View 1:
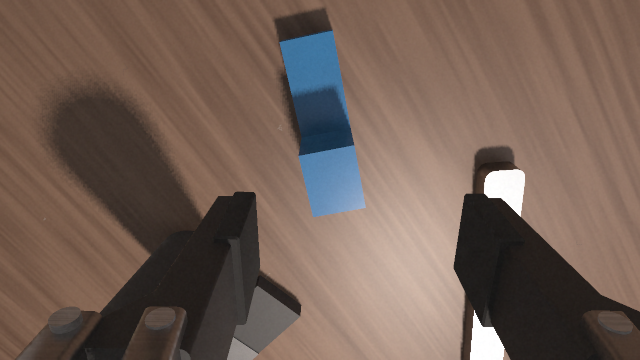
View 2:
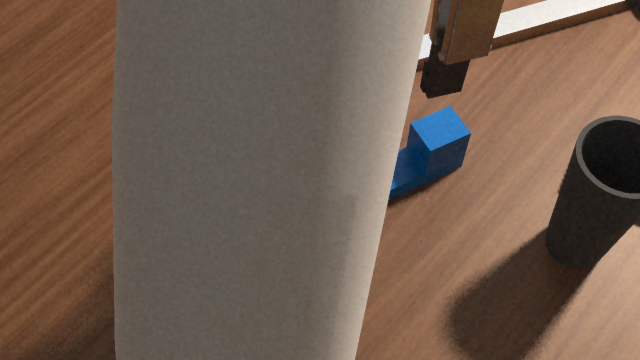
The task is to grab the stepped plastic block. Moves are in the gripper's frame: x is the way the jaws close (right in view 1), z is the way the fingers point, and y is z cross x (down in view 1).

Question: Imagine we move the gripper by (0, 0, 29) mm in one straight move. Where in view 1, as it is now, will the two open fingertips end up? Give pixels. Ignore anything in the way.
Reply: (270, 189) and (433, 191)

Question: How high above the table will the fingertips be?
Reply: 104 mm

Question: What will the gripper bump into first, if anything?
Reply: Nothing

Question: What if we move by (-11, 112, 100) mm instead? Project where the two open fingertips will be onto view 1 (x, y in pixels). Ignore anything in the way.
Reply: (275, 309) and (367, 310)

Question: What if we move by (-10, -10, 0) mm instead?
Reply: (221, 200) and (427, 201)

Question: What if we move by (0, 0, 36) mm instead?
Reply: (273, 181) and (428, 182)

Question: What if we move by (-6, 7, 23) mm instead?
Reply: (250, 213) and (416, 214)

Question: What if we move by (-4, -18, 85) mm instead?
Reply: (275, 104) and (399, 105)

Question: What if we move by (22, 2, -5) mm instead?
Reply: (334, 247) and (541, 249)
